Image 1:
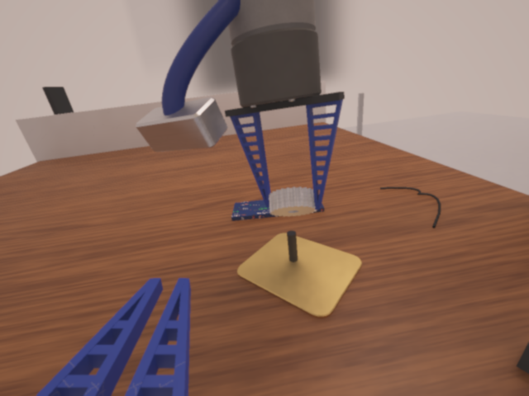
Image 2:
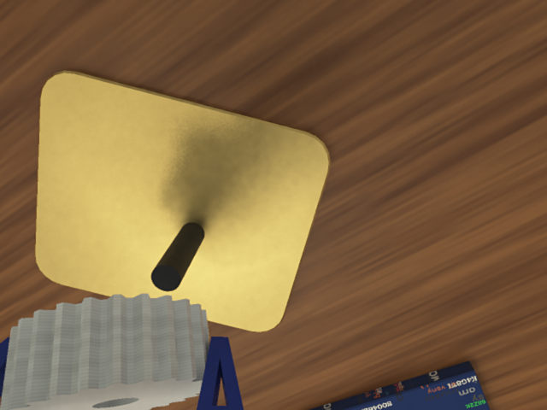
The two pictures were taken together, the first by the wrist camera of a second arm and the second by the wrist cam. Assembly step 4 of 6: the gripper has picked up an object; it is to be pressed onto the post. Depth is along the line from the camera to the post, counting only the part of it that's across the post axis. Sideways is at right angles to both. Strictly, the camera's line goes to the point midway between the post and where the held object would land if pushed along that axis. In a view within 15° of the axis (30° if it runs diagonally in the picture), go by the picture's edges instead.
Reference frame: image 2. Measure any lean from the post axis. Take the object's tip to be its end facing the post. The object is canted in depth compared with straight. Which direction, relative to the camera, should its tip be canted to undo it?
Away from the camera
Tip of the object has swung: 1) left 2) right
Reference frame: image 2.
1
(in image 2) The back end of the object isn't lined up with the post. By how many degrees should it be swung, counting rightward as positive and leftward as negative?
-32.2°
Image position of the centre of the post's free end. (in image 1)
x=291, y=233
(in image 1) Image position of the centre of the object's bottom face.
x=293, y=211
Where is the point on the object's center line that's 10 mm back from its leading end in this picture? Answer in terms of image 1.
x=292, y=201
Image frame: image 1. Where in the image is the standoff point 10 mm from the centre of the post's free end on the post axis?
x=290, y=224
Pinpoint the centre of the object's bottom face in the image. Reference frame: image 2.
x=116, y=327
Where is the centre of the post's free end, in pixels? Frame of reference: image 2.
x=165, y=278
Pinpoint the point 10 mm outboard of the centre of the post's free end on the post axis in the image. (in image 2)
x=155, y=295
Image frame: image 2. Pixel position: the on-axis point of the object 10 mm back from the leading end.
x=116, y=367
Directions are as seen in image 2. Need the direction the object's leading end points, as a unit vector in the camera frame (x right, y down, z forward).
[-0.19, -0.84, 0.51]
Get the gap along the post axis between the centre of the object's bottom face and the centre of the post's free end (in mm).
27
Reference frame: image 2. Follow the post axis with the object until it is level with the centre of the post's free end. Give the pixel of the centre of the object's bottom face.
x=151, y=274
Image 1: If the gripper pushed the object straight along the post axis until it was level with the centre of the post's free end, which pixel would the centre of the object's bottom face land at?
x=295, y=234
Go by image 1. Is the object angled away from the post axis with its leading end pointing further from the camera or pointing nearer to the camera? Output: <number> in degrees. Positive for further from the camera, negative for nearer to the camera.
-40.7
